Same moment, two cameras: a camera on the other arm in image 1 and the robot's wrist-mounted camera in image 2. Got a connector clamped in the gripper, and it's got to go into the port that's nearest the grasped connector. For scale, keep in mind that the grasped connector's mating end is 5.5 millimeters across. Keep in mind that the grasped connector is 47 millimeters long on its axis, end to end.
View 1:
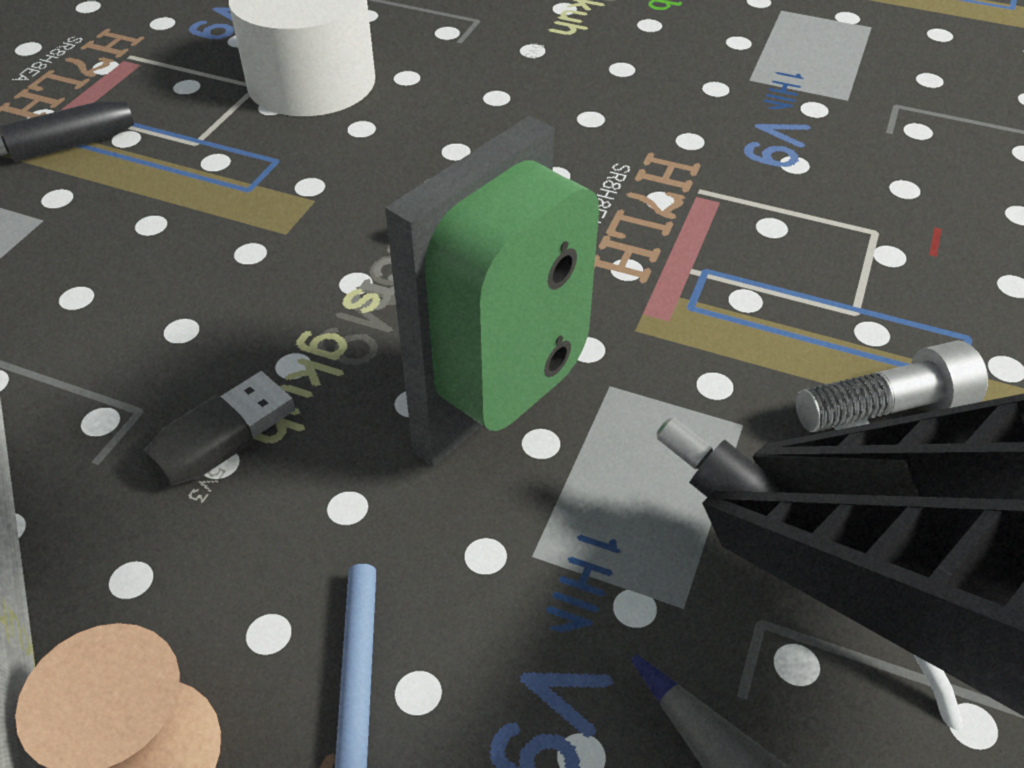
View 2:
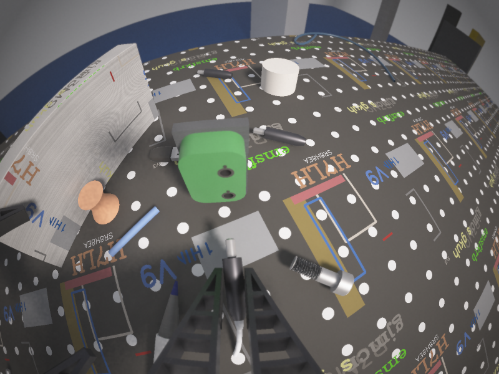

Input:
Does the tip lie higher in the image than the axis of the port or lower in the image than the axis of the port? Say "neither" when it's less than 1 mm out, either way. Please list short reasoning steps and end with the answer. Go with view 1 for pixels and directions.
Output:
Tip at (662,425), port at (557,358)
Gap along the axis ≈ 27.3 mm
Pushed straight in, it lands at (555,359)
Its miss has a component of 1.2 px toward the bottom of the picture
Scale that way ≈ 4.78 px/mm
Offset = 1.2 / 4.78 = 0.3 mm
So: neither
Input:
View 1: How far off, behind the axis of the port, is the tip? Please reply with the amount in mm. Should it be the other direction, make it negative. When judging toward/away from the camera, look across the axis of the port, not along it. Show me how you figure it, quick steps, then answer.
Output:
View 1: tip at (662,425), port at (557,358)
View 2: tip at (229,238), port at (228,195)
Let g be the gap along the axis, d the offset away from view 1's camera, and s the offset downward in view 1
s ≈ 0.3 mm
In view 1 it looks 24.5 mm out along the axis: 0.91 g + 0.42 d = 24.5
In view 2 it looks -0.6 mm across the axis (right is positive): 0.64 d - 0.77 s = -0.6
Solving: g = 27.2 mm, d = -0.6 mm
So: -0.6
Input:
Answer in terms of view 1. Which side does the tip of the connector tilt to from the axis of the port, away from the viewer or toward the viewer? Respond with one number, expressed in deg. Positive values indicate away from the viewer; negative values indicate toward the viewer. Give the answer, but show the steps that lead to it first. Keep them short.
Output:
Tip at (662,425)
10 mm back along its center line: (702,457)
If it were straight, that would be at (705,452)
The difference has a component of 2.6 px away from the viewer
At about 1.37 px/mm, that's 2.6 / 1.37 = 1.9 mm
Its rear end leans asin(1.9 / 10) = 11° that way, so its tip points toward the viewer
So: -11
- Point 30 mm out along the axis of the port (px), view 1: (675,432)
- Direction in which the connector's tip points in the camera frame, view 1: [-0.74, -0.62, 0.26]
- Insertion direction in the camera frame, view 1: [-0.75, -0.49, 0.44]
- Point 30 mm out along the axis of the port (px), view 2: (231,243)
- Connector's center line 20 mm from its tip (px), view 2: (233,273)
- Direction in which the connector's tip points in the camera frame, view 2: [-0.10, -0.95, 0.30]
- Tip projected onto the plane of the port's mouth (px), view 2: (227,195)
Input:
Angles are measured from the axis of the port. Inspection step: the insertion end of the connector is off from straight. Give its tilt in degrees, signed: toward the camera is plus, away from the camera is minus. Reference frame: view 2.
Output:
13°
